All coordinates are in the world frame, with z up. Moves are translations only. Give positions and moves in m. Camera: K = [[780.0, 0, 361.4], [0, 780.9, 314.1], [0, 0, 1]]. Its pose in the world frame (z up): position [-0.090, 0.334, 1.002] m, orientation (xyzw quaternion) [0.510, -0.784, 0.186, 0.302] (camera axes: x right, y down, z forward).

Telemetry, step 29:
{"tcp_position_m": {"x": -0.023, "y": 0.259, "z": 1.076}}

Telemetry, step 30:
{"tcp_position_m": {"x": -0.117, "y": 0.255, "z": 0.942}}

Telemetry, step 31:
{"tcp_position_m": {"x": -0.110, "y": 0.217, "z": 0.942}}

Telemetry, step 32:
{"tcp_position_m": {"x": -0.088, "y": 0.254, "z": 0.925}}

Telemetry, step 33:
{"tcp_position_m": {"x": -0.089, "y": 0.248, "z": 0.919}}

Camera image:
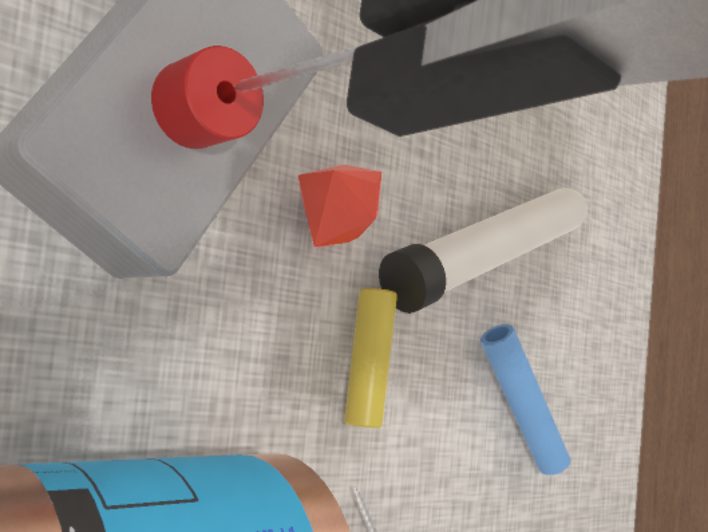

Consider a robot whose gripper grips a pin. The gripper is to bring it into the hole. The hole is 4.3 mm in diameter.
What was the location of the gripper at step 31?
{"x": -0.110, "y": 0.217, "z": 0.942}

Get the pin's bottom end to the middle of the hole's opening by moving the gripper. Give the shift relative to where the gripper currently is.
{"x": 0.000, "y": 0.000, "z": -0.003}

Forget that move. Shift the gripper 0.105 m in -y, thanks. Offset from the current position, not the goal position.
{"x": 0.000, "y": -0.105, "z": 0.000}
